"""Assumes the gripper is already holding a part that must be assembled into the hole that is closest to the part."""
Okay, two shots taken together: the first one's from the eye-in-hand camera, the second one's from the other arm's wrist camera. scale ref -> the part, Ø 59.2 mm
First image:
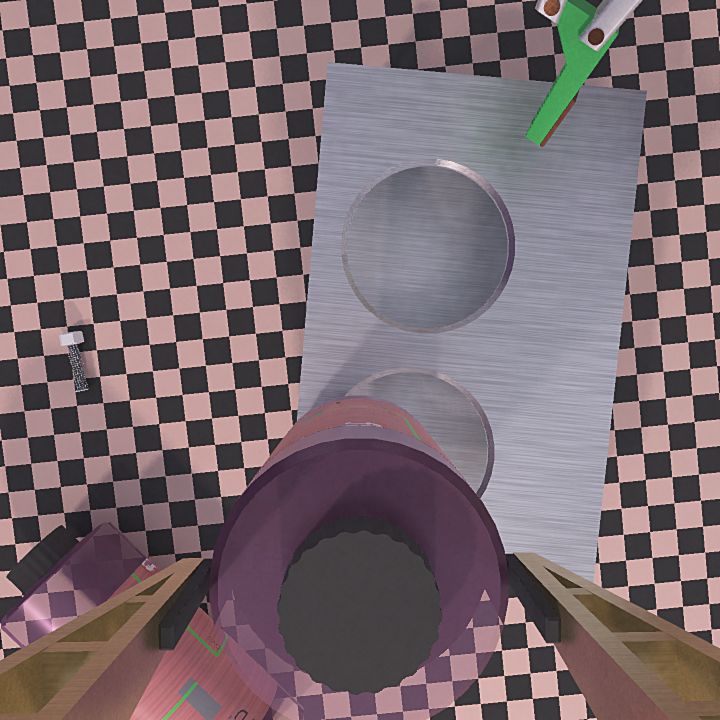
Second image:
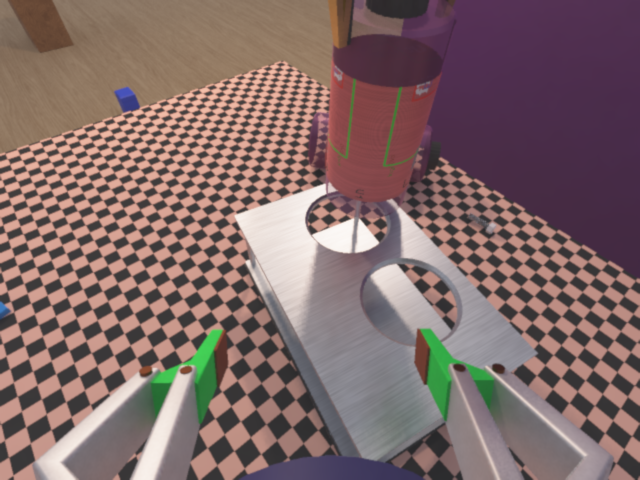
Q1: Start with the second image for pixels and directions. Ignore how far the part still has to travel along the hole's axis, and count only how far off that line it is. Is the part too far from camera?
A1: Yes
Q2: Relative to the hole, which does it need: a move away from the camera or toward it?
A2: toward
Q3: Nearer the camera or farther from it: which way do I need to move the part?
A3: Nearer the camera.
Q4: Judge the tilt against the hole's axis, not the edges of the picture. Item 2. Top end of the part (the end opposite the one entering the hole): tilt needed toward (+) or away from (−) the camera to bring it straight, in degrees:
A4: -2°
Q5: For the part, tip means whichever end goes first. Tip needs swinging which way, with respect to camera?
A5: Toward the camera.
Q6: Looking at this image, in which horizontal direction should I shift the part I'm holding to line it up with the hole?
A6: To the left.
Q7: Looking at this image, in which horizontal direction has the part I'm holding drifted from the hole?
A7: To the right.
